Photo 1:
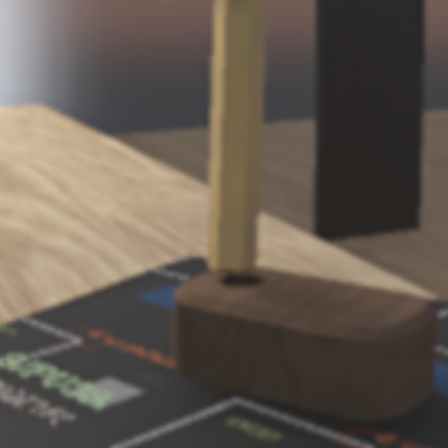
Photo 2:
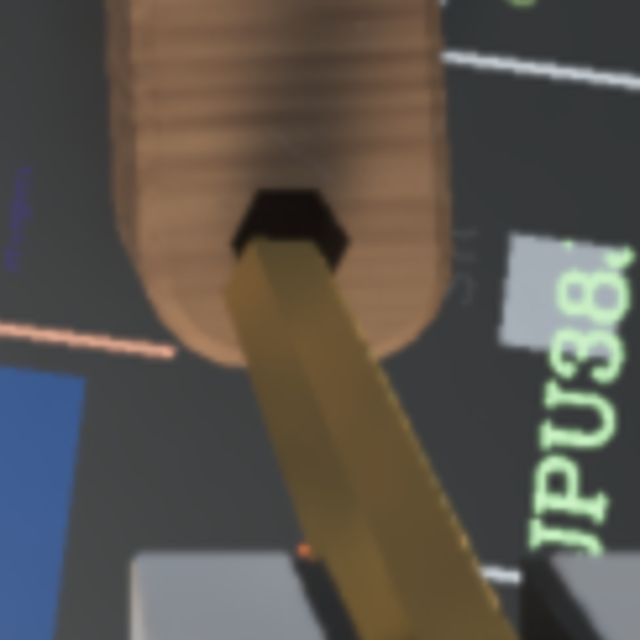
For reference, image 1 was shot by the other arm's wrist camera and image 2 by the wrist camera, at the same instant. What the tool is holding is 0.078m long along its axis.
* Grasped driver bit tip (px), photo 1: (231, 268)
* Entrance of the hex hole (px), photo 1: (241, 280)
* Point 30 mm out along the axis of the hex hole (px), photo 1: (241, 117)
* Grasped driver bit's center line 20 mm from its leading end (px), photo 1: (235, 160)
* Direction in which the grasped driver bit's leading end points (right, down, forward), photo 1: [-0.03, 0.99, 0.15]
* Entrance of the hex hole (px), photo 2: (289, 243)
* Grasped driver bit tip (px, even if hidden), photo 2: (281, 290)
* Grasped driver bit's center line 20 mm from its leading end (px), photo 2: (329, 405)
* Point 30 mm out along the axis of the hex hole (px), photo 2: (408, 411)
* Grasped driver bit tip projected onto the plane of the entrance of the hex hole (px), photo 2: (276, 283)
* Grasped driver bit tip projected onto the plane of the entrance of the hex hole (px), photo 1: (231, 276)
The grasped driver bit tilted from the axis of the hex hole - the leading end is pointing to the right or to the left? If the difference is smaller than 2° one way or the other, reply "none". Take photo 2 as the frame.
Right
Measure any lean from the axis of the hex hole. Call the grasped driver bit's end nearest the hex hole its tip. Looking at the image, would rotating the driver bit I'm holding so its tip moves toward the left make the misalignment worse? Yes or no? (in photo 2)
No
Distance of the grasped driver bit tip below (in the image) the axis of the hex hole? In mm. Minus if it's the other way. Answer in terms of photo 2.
3
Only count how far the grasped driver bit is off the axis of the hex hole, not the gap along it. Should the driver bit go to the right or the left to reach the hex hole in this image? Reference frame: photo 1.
The right
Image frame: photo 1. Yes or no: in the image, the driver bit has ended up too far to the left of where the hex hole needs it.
Yes
